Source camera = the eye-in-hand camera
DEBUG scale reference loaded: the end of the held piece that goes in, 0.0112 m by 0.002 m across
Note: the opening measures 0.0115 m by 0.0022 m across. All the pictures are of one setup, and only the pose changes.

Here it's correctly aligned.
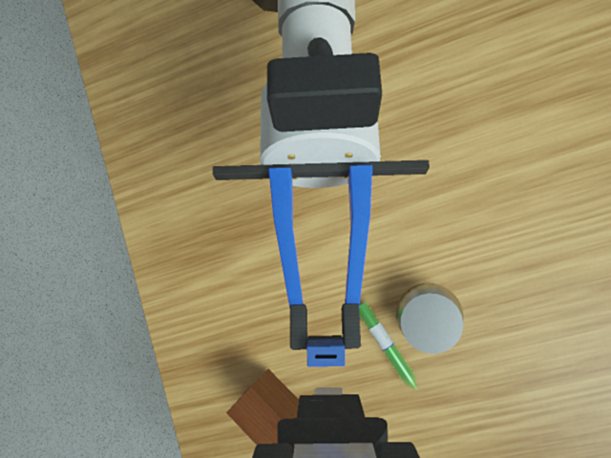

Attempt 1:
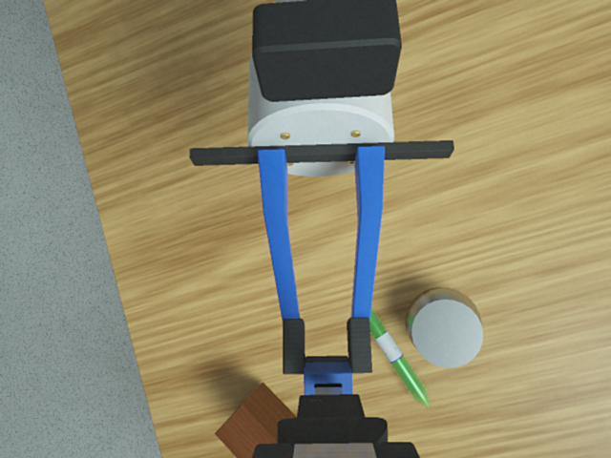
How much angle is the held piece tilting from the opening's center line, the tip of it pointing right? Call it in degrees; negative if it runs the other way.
0
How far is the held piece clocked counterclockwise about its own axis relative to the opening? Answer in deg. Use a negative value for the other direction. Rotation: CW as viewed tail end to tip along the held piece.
0
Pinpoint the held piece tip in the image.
(328, 389)
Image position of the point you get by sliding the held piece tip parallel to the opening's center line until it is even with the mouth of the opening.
(328, 386)
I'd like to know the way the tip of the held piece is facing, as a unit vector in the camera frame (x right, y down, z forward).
[0.03, 0.04, 1.00]

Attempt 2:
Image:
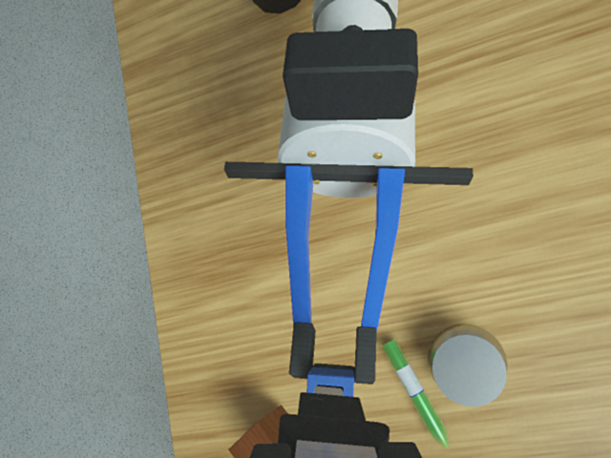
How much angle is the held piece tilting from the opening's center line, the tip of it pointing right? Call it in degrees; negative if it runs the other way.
-5
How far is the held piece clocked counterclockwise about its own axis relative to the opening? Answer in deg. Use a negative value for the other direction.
-2
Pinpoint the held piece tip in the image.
(328, 389)
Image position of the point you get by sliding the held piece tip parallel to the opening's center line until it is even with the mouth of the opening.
(330, 383)
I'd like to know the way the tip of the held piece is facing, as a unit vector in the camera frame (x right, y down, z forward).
[0.03, 0.04, 1.00]

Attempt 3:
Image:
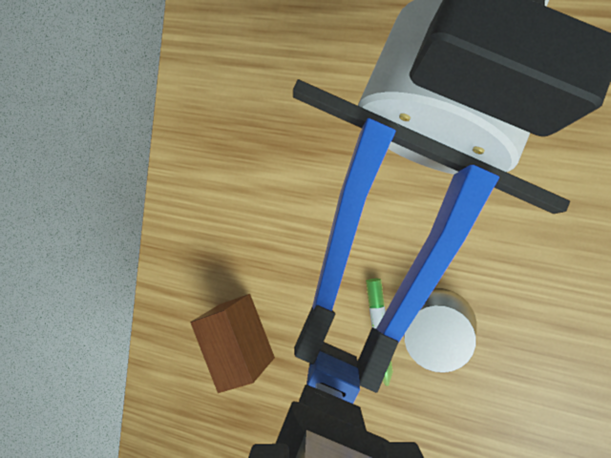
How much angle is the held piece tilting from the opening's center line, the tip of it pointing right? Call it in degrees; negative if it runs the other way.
-2
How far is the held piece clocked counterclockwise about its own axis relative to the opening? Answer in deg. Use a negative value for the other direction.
2
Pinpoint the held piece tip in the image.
(328, 389)
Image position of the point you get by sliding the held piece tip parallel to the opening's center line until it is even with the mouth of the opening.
(328, 388)
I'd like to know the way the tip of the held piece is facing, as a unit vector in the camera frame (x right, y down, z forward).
[0.03, 0.04, 1.00]

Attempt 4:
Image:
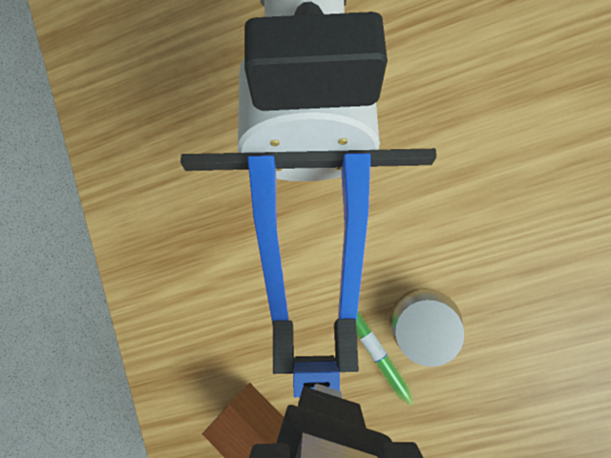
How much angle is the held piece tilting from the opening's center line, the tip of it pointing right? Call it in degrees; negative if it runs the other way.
2
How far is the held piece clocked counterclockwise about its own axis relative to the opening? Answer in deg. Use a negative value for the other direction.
-18
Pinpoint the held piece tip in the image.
(328, 389)
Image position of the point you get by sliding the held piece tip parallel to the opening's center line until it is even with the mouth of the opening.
(326, 380)
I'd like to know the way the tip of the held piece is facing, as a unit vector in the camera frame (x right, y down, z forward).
[0.03, 0.04, 1.00]
